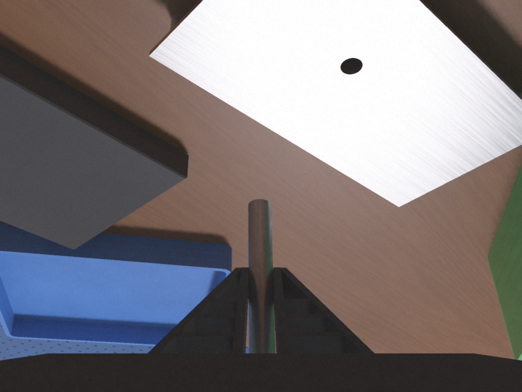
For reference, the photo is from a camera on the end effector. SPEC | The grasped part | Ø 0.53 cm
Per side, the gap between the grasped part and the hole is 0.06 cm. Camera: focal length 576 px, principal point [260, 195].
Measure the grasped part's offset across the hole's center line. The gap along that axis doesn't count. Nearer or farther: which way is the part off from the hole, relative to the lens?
Nearer

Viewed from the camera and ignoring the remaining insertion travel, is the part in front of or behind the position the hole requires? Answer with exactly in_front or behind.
in_front

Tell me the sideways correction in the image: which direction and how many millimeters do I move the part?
Right, 26.3 mm

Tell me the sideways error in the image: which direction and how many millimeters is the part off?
Left, 26.3 mm

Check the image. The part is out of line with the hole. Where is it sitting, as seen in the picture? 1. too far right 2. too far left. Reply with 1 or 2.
2
